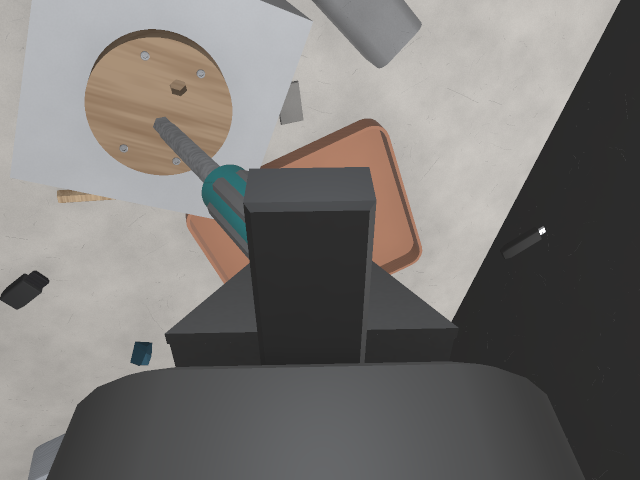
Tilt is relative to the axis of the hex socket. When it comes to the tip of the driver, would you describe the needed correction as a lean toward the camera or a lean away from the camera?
Toward

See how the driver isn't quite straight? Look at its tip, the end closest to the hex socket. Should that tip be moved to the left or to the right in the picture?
Right

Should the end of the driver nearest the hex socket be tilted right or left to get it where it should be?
right

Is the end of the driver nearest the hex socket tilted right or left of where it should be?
left

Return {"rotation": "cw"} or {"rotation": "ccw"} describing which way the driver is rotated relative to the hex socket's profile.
{"rotation": "ccw"}

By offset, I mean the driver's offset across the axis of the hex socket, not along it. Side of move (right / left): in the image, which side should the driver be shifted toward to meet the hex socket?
Right

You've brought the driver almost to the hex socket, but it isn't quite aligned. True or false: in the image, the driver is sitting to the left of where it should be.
True

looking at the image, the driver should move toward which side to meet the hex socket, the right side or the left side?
the right side

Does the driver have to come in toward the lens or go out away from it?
in

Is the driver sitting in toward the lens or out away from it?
out
